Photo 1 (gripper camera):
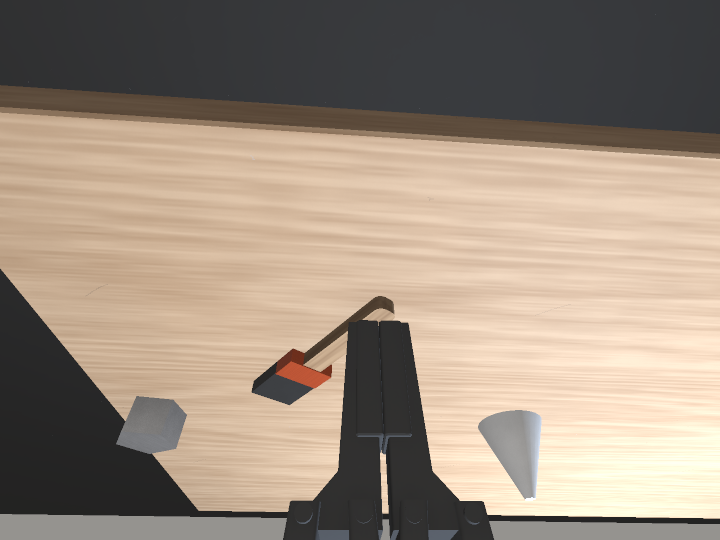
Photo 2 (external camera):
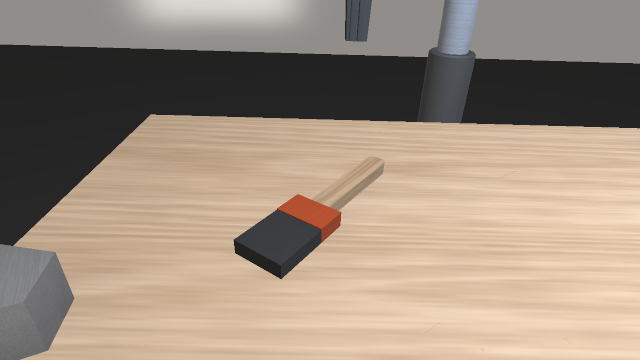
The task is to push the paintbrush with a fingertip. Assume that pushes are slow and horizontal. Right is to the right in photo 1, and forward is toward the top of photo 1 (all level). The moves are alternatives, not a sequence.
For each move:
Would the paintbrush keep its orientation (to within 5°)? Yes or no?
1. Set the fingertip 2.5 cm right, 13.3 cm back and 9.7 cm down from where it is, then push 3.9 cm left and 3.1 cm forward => No
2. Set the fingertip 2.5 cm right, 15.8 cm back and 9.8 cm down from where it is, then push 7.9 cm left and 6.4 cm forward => No
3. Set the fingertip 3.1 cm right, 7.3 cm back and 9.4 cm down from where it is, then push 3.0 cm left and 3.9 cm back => Yes
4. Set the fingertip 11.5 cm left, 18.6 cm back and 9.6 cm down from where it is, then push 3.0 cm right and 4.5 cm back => No
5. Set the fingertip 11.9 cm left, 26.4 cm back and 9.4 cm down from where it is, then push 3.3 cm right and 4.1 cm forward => Yes
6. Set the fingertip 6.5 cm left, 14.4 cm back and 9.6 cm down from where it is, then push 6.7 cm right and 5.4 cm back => No
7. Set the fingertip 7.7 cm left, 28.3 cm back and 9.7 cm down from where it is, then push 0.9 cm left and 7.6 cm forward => No
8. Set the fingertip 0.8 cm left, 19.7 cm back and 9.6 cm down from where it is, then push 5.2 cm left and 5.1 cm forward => No
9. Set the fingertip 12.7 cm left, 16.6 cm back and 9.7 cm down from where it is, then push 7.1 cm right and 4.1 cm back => No
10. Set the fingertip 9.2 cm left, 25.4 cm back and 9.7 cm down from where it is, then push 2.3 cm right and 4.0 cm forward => Yes
